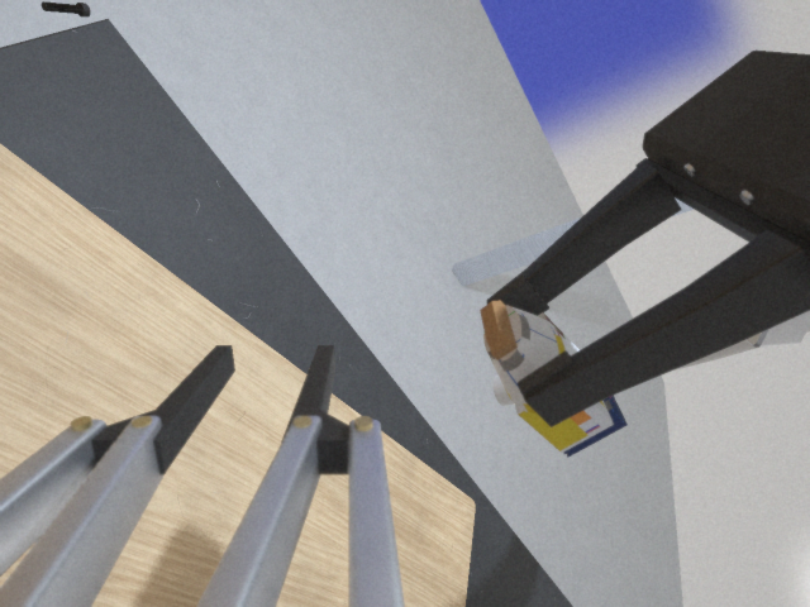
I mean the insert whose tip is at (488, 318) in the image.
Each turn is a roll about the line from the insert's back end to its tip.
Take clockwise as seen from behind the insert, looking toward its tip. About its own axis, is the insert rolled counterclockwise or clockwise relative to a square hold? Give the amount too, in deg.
4.6° counterclockwise
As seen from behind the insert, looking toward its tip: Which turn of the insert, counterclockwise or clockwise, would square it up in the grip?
clockwise
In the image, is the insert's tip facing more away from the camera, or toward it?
toward
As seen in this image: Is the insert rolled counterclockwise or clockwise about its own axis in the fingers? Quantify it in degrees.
4.6° clockwise
